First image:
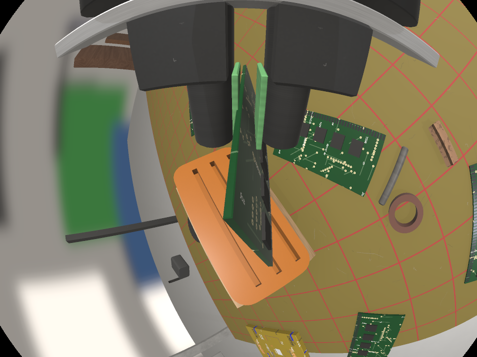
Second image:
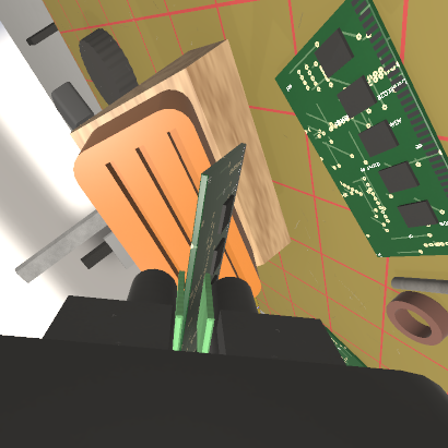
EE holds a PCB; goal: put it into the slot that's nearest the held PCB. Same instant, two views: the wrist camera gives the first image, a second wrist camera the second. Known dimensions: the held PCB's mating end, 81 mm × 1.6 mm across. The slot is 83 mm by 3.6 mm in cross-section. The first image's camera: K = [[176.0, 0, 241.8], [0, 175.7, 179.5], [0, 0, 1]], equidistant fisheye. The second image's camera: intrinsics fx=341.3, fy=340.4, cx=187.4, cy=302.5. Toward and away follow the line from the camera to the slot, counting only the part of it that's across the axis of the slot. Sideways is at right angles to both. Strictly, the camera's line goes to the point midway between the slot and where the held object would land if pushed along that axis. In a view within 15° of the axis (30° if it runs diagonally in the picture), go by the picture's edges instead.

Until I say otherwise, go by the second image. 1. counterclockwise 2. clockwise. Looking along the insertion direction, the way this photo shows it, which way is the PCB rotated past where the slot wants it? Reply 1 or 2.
2

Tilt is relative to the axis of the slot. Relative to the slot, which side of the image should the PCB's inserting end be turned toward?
Left

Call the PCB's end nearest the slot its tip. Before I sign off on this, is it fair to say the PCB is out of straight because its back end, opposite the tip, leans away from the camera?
No

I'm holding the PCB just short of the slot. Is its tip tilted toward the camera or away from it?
Away from the camera.
